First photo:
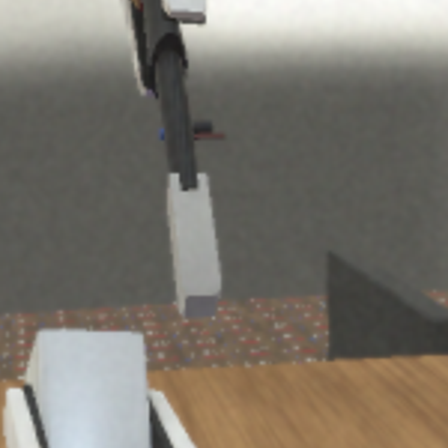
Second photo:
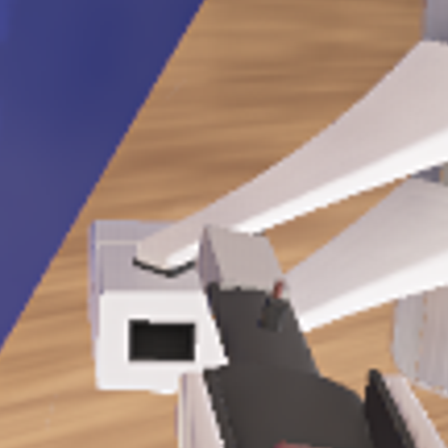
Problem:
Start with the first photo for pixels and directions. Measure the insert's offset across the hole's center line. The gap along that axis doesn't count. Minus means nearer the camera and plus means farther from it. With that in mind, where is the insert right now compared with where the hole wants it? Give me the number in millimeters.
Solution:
-3.4 mm

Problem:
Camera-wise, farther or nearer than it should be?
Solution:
Nearer

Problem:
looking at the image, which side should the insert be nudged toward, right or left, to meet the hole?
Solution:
left

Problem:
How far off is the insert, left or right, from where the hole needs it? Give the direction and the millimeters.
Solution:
17.7 mm right
